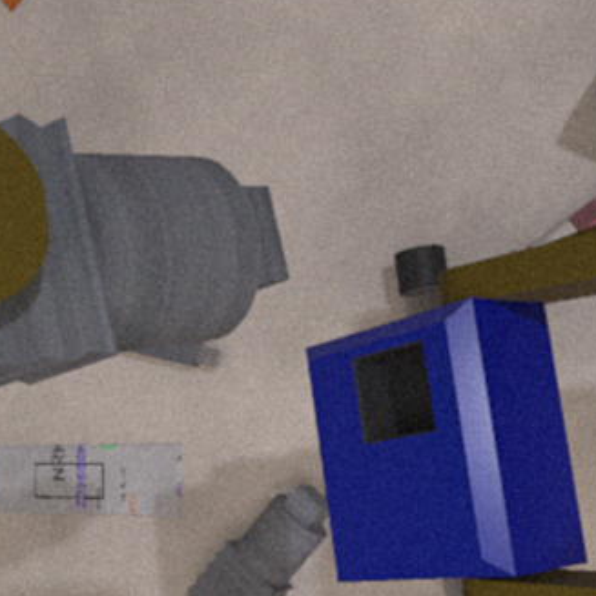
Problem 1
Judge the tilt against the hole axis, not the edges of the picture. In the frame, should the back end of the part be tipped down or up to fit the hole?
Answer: up
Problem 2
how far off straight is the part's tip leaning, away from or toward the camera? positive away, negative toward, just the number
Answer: +7.2°
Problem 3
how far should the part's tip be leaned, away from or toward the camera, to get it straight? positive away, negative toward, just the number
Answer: -7.2°
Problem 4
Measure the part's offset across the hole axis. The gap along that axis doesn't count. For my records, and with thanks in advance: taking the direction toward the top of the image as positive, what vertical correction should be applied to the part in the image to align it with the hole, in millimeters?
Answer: -15.2 mm
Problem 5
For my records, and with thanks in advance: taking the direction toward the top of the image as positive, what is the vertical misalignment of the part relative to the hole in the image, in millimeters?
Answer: +15.2 mm
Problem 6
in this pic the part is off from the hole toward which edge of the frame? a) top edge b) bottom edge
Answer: a
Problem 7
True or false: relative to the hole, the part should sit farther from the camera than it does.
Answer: True
